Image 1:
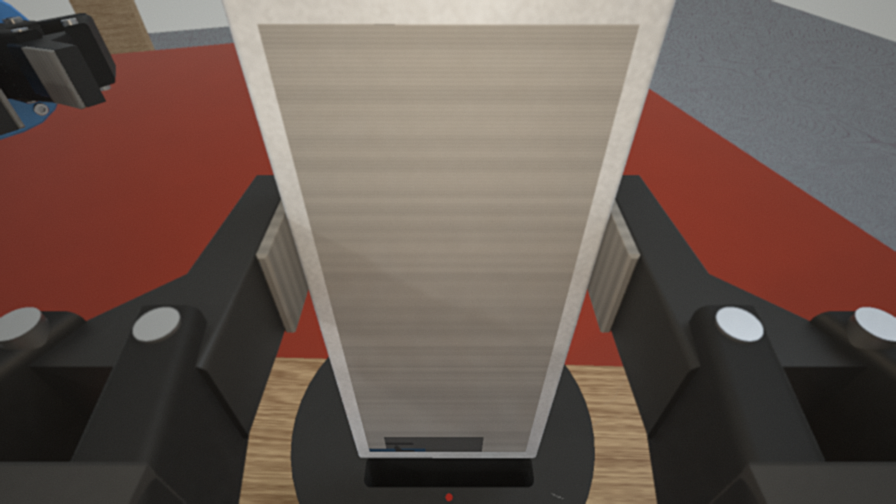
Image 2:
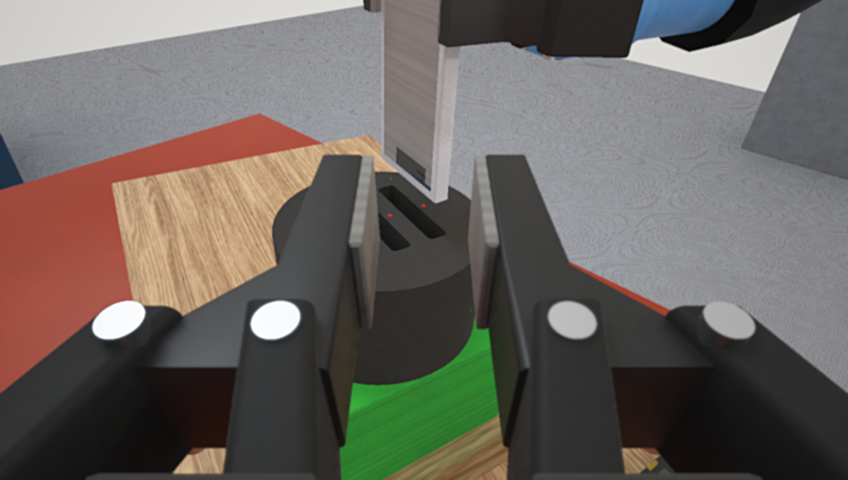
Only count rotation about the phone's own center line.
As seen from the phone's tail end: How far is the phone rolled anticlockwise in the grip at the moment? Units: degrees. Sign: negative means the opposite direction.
0
